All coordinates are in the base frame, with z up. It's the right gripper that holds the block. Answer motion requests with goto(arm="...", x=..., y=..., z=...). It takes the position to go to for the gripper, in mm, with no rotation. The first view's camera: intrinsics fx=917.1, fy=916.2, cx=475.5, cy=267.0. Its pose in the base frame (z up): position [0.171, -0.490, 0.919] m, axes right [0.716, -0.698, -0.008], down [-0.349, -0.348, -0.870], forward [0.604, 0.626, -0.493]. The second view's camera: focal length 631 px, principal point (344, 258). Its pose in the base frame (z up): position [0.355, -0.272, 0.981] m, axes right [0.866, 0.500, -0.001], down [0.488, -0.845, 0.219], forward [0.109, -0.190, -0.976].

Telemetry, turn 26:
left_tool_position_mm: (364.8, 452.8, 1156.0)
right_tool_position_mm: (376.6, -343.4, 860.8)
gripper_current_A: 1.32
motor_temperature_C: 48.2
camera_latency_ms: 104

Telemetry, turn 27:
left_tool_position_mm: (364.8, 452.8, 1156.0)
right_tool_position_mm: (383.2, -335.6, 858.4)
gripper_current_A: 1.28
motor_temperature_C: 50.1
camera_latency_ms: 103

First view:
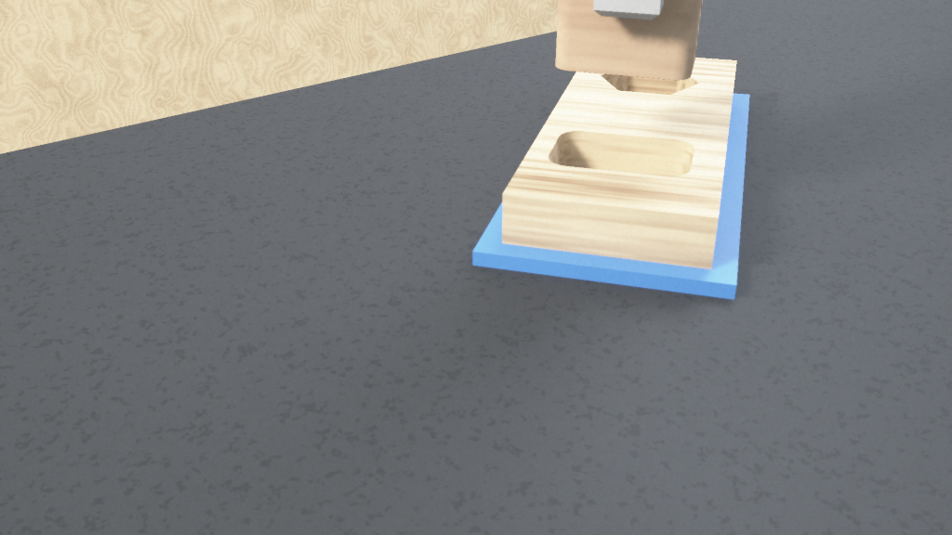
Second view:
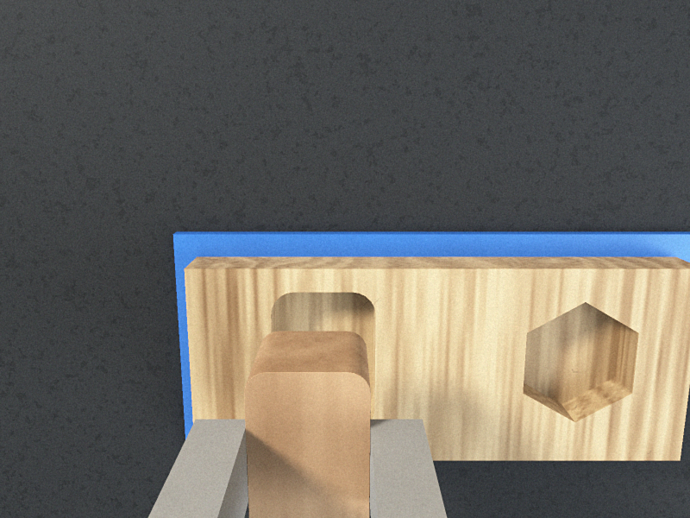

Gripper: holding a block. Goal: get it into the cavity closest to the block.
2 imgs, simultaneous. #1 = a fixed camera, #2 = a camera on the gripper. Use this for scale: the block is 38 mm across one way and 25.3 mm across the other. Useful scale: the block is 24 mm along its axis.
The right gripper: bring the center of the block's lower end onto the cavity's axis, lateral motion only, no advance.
goto(arm="right", x=384.7, y=-335.5, z=858.4)

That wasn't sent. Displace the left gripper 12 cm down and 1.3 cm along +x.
goto(arm="left", x=377.8, y=452.8, z=1036.0)
